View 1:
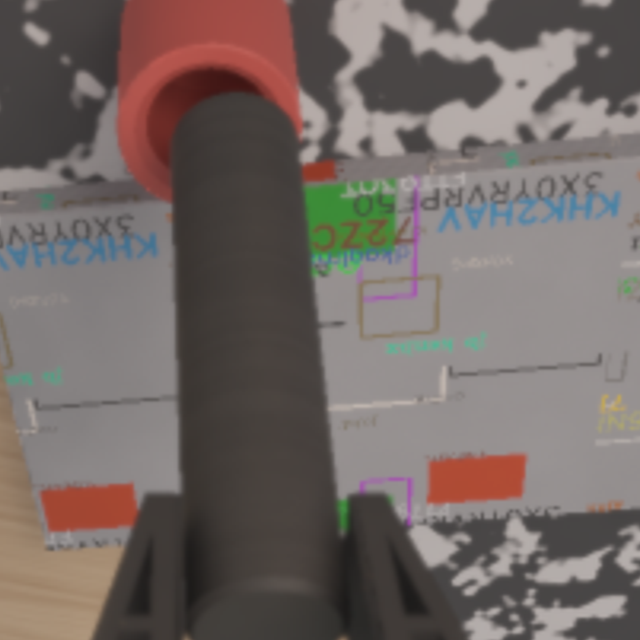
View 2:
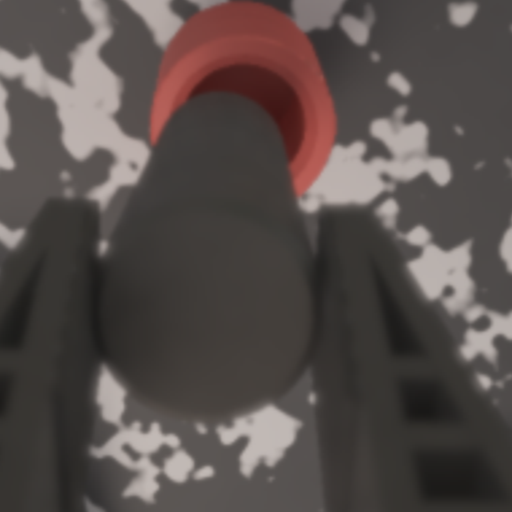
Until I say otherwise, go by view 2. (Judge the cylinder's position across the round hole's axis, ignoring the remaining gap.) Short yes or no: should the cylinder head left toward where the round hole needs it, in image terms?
No

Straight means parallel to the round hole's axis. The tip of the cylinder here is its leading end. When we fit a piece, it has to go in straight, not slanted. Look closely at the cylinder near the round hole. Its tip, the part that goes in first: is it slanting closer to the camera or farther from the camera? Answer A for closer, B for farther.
B

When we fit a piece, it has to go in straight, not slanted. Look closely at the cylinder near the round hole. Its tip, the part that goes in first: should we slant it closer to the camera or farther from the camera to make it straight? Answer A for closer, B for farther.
A

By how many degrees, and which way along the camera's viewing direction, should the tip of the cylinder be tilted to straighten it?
7.7° toward the camera

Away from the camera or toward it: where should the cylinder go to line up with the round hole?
Toward it
